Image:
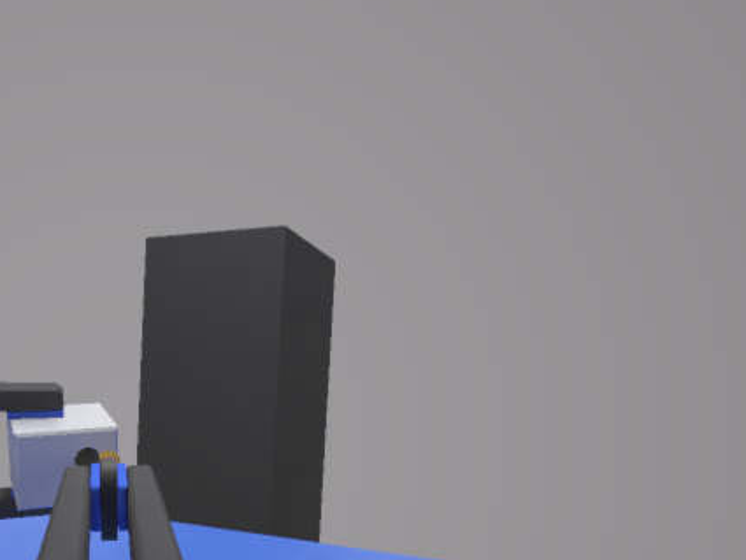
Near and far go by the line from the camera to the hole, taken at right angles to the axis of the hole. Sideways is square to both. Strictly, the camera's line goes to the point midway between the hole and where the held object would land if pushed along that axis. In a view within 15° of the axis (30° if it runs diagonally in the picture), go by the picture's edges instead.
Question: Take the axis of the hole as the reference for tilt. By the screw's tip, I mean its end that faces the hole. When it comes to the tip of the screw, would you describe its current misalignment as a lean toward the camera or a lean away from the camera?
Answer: Away
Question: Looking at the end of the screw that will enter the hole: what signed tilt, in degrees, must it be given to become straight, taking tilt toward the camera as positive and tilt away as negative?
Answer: 7°
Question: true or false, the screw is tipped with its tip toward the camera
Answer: false
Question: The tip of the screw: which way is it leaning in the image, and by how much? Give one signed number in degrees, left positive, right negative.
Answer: -10°
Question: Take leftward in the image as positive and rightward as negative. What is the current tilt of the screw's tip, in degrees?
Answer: -10°
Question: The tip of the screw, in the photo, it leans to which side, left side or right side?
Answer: right
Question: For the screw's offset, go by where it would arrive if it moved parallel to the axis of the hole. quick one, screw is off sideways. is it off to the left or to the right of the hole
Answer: to the right
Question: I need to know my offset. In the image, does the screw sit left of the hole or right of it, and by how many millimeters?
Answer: Right of it, 4.5 mm
